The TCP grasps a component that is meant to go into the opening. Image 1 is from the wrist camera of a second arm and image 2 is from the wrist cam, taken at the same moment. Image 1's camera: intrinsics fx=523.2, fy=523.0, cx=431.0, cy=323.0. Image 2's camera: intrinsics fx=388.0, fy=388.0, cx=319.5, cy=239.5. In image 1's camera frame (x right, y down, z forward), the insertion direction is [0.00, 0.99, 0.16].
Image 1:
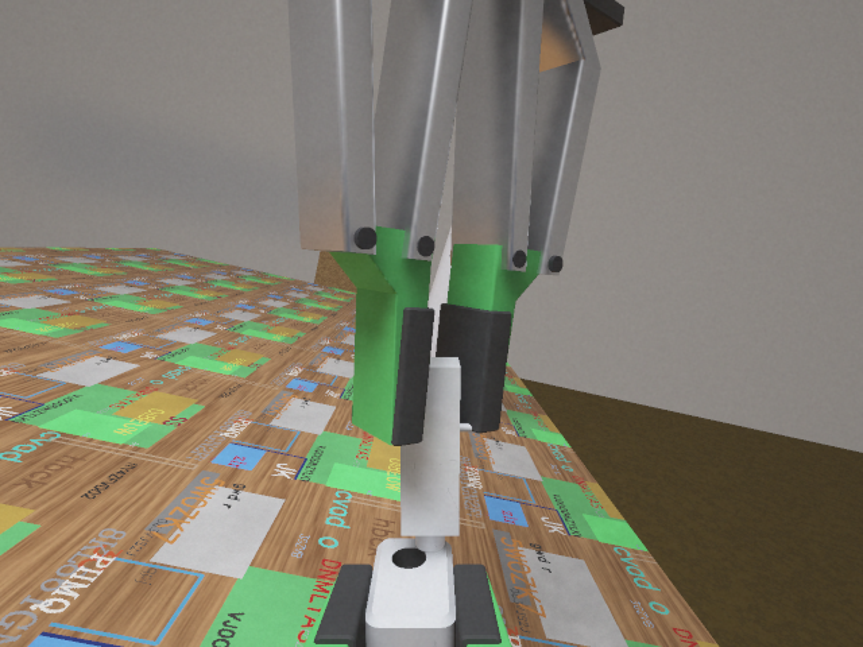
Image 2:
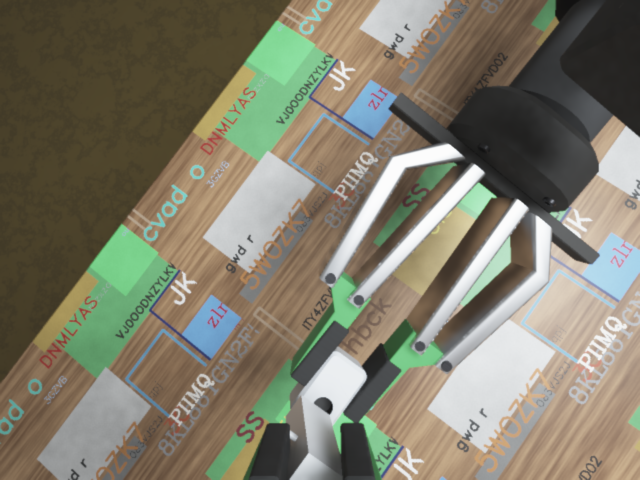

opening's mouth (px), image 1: [408, 557]
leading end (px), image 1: [430, 543]
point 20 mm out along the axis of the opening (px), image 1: [408, 487]
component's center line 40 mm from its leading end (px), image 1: [430, 402]
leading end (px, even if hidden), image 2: [306, 409]
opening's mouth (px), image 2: [322, 407]
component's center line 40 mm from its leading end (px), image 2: [314, 461]
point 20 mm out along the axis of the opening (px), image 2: [328, 429]
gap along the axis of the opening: 1.3 mm
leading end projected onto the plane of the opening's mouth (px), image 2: [306, 408]
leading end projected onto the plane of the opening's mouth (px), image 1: [430, 548]
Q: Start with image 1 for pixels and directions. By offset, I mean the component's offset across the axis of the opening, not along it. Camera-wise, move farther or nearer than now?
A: Nearer
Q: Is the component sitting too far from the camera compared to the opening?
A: Yes
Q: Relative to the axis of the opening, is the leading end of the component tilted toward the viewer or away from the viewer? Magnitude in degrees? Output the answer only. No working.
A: 0 degrees
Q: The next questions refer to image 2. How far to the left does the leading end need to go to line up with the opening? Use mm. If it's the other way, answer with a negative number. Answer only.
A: -7.0
